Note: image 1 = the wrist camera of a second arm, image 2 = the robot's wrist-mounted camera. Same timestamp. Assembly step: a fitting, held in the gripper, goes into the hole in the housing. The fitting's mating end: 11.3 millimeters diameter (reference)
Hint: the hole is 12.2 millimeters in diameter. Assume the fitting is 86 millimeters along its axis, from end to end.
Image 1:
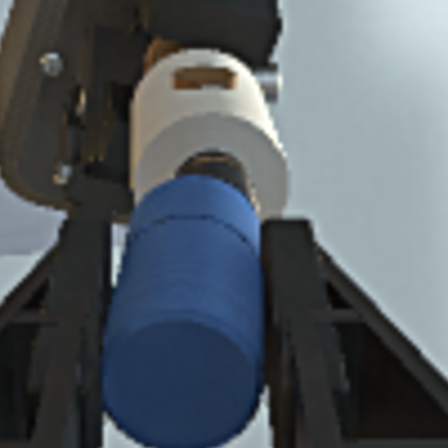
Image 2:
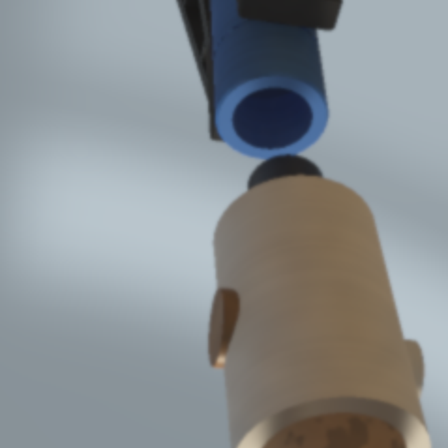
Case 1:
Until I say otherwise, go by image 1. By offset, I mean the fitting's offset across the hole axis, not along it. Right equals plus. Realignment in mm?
-2.7 mm

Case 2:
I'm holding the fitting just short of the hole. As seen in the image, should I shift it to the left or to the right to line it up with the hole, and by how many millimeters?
To the left, 2.7 mm

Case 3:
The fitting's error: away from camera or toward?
Away from the camera.

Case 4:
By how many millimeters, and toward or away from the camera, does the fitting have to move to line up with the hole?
1.6 mm toward the camera.

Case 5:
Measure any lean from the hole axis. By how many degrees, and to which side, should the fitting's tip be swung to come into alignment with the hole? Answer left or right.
5 degrees, left

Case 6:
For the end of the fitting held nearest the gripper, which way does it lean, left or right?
left
